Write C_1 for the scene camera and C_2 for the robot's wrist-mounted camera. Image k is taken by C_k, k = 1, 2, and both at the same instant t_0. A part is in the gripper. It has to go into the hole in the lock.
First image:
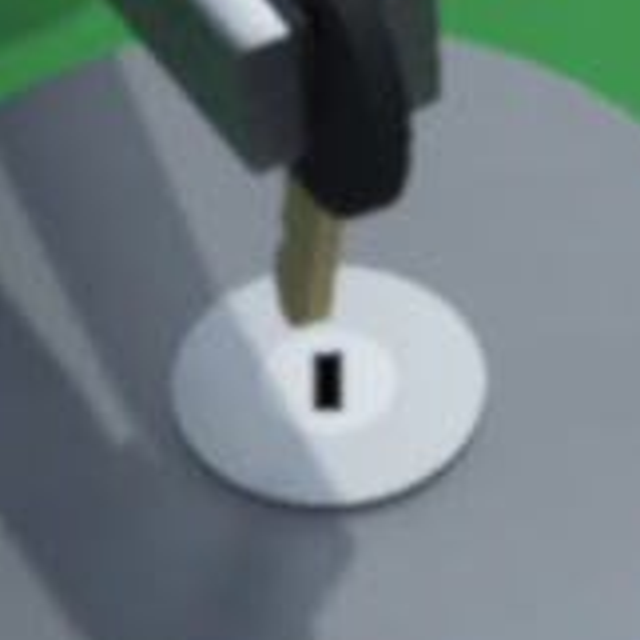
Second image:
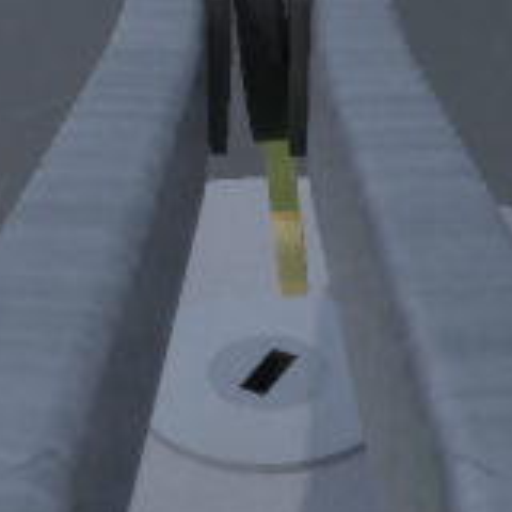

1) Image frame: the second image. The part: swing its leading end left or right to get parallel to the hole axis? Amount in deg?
5.6 degrees left

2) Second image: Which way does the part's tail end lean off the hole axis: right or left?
left

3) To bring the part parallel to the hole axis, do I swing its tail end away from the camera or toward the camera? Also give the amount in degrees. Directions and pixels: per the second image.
3.4 degrees toward

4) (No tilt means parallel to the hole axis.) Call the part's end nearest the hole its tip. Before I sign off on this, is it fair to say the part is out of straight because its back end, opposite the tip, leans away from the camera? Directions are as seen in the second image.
Yes

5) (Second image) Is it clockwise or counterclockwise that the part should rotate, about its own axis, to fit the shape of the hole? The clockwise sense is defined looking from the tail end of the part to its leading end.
clockwise

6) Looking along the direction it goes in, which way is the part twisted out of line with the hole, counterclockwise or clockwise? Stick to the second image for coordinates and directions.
It's twisted 27.9° counterclockwise out of line.
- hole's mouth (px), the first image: [328, 381]
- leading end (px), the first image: [298, 316]
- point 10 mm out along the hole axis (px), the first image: [325, 313]
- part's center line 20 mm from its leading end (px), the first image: [315, 172]
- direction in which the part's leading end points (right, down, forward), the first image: [-0.07, 0.70, 0.71]
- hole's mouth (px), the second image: [268, 371]
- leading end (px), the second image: [295, 290]
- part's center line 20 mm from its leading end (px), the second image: [275, 124]
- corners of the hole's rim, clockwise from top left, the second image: [272, 348], [298, 356], [264, 396], [237, 387]
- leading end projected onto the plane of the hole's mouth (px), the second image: [295, 371]
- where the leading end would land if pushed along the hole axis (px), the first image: [301, 393]
